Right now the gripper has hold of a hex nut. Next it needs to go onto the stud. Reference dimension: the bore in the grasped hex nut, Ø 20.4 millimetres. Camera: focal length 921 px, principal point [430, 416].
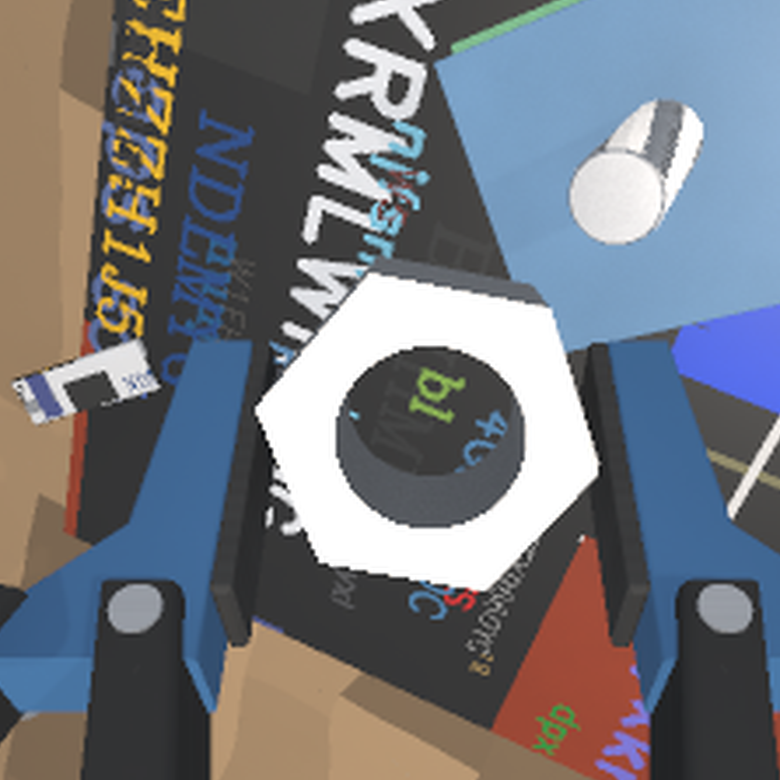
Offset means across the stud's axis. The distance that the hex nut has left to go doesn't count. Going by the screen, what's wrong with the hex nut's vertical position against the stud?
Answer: It's low
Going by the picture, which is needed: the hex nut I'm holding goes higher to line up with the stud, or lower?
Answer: higher
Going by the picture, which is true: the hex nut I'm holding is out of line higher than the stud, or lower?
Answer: lower
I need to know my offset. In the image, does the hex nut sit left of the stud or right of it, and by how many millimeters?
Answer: Left of it, 4.4 mm
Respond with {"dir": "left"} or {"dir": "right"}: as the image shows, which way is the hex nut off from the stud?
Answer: {"dir": "left"}
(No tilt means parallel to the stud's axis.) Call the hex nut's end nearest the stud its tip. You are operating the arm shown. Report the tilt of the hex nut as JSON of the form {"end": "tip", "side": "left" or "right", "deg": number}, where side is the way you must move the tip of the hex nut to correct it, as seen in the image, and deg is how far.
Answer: {"end": "tip", "side": "right", "deg": 21}
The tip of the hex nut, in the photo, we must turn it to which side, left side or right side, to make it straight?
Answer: right
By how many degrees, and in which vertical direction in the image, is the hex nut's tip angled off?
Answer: 13° down
